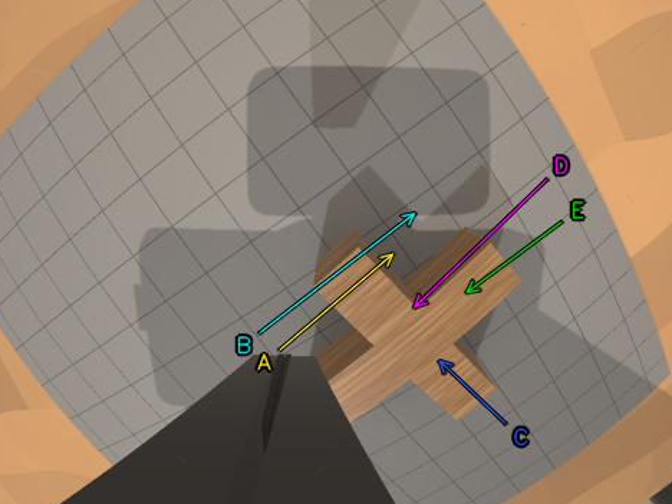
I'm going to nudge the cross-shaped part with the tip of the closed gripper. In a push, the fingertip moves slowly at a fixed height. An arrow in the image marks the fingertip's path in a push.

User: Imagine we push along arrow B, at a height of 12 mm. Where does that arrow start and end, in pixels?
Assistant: From [259, 332] to [414, 213]

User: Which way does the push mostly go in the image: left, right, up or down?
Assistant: right

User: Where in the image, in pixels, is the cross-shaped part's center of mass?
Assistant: [407, 328]

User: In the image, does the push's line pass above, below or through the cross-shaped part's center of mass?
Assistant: Above it

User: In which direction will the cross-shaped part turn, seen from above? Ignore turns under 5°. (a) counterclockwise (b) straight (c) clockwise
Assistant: c
